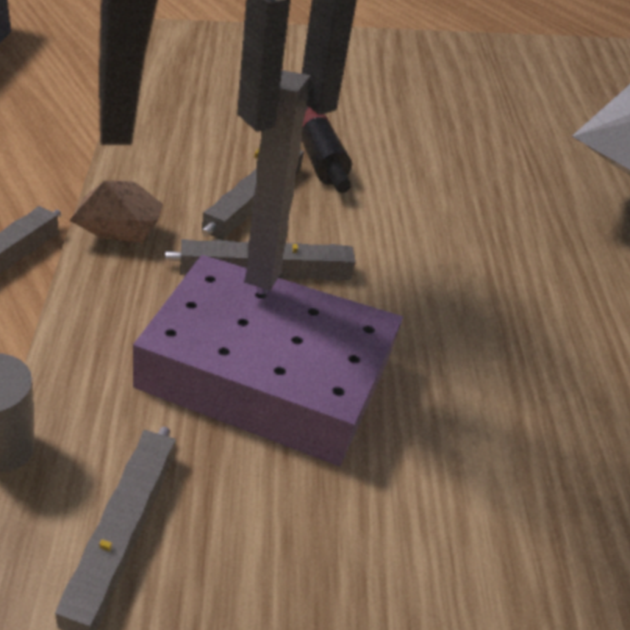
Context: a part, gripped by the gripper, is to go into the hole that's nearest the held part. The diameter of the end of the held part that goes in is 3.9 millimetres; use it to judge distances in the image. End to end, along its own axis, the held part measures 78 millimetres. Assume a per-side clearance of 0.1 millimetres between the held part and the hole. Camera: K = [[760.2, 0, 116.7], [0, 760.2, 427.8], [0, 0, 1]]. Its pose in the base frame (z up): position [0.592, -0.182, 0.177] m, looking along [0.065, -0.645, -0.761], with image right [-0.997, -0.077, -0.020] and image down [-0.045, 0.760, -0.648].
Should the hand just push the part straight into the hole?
Yes. It's lined up and straight, so slide it straight in.

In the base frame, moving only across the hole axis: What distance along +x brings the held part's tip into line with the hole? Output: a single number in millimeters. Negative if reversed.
0.0

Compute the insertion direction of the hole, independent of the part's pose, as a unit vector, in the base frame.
[0.00, 0.00, -1.00]

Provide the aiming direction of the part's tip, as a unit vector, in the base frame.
[-0.02, -0.01, -1.00]

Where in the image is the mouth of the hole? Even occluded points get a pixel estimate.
(260, 295)

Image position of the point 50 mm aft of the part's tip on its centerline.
(277, 168)

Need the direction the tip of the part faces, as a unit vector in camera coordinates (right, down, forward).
[0.04, 0.64, 0.77]

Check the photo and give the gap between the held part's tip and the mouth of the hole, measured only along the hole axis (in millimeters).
2.1 mm

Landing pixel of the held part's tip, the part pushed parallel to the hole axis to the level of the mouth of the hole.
(260, 295)

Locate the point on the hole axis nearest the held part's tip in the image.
(261, 290)
